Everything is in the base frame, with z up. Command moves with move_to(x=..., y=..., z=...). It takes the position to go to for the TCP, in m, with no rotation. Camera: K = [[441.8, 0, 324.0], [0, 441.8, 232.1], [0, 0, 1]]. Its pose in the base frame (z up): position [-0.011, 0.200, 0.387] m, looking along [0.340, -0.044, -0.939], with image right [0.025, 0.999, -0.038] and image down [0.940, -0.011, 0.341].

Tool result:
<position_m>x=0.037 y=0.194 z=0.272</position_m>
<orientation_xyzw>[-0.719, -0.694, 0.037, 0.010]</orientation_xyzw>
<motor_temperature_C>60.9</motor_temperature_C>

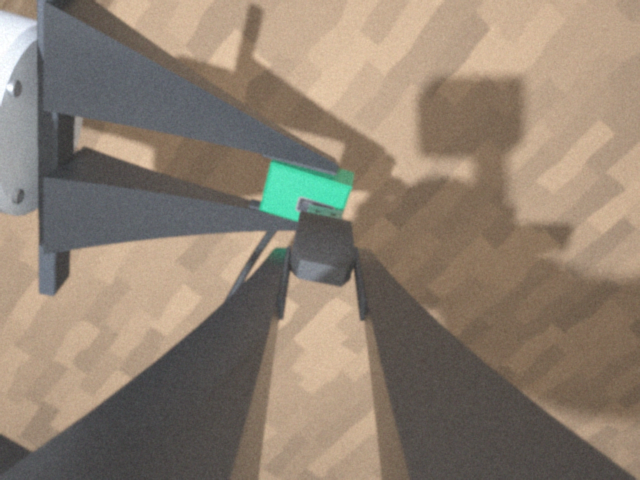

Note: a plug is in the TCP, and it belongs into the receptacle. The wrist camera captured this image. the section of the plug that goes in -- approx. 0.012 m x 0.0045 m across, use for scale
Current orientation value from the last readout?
[-0.719, -0.694, 0.037, 0.010]

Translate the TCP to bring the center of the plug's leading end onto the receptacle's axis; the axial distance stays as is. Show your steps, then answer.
Now at x=0.037 y=0.194 z=0.272
Move by x=0.000 y=-0.004 z=0.000
x: 0.037 + 0.000 = 0.037
y: 0.194 - 0.004 = 0.190
z: 0.272 + 0.000 = 0.272
=> move_to(x=0.037, y=0.190, z=0.272)

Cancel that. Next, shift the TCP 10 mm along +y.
move_to(x=0.037, y=0.204, z=0.272)
